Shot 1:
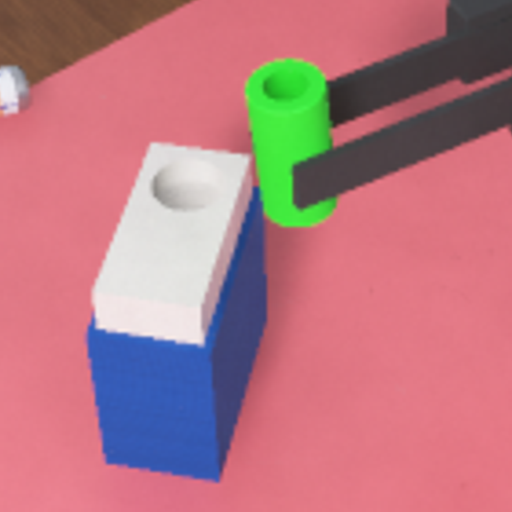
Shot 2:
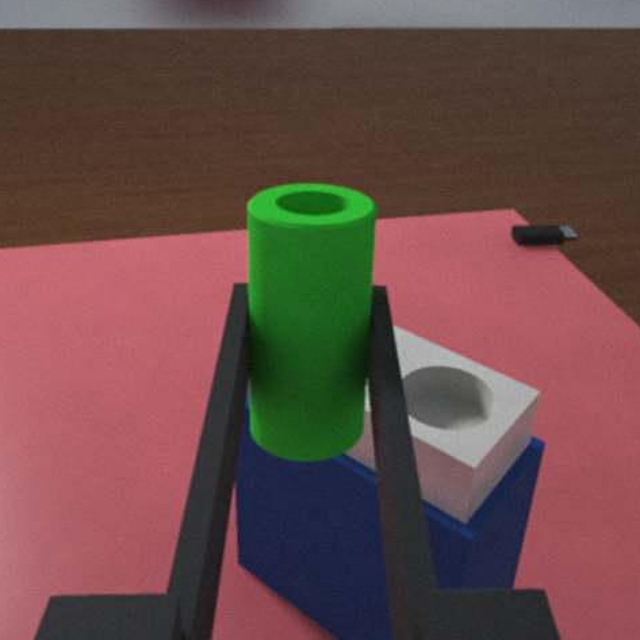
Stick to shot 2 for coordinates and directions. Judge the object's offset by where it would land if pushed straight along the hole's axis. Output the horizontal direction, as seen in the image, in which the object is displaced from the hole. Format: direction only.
left
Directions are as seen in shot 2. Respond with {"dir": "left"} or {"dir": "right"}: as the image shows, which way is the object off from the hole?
{"dir": "left"}
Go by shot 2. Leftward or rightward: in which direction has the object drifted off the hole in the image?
Leftward
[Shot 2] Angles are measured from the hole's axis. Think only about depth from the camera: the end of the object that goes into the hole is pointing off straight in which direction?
Toward the camera
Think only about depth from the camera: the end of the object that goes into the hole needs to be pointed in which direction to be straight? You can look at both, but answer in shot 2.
Away from the camera
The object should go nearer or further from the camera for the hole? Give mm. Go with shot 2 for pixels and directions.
Further, 29.5 mm.
